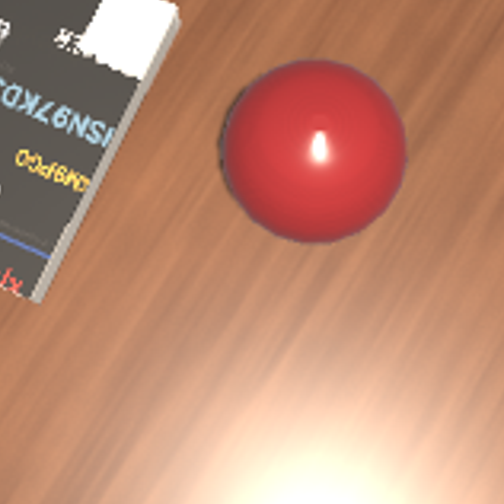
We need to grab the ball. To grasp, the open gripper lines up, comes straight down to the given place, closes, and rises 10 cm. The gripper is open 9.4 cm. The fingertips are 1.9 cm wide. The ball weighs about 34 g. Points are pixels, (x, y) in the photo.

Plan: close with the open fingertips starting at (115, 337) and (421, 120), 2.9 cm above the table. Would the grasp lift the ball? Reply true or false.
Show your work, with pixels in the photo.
Way in: clear.
The fingers overlap it by 1.9 cm from their tips.
Width at the pads: 4.5 cm
Once gripped, the pads press on it about 10° from head-on.
Weight: about 34 g
Center of mass: (314, 151), 1.0 cm horizontally from the middle of where it's gripped
The pads can hold that.
Answer: true
